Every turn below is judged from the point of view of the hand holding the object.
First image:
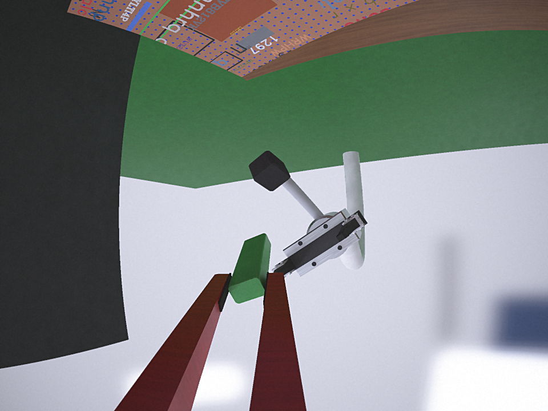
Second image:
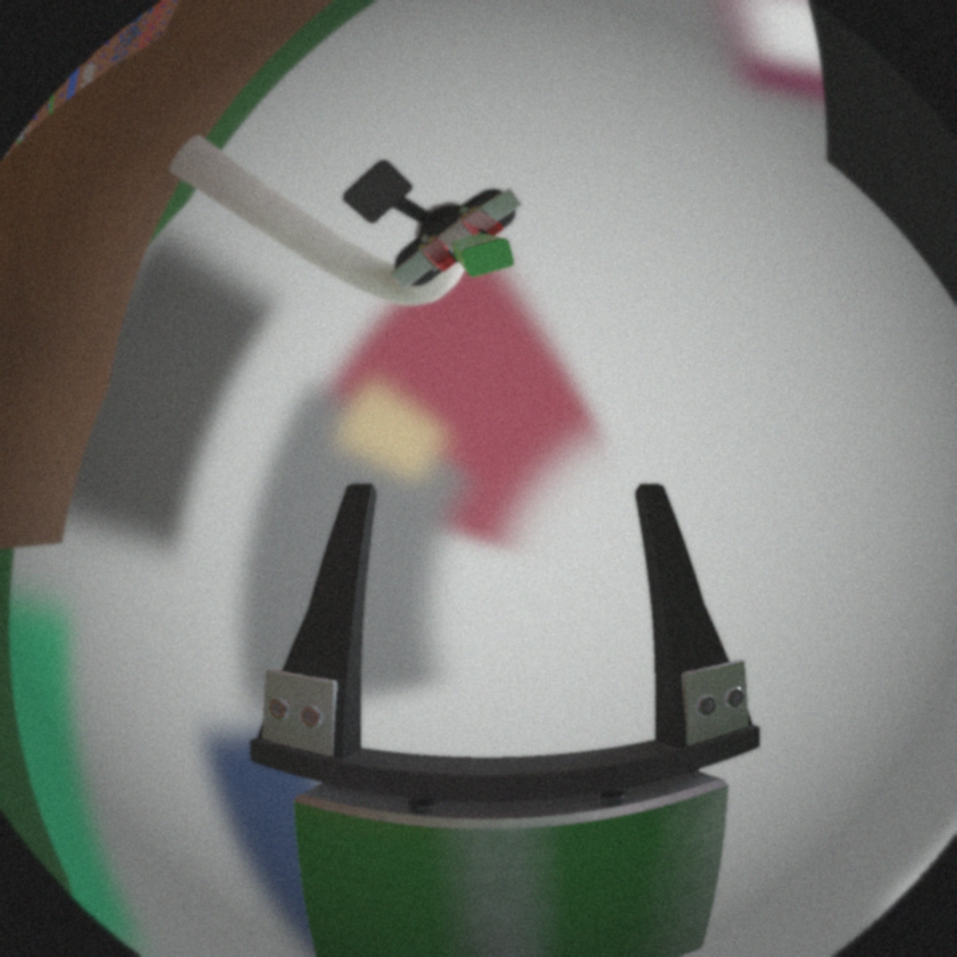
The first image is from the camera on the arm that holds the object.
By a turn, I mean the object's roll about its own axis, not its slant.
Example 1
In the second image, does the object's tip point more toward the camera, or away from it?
toward
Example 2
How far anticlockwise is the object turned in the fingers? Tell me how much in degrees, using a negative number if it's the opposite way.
20
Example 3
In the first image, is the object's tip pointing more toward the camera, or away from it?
away
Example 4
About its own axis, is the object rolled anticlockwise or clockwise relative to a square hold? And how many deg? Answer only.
20° anticlockwise
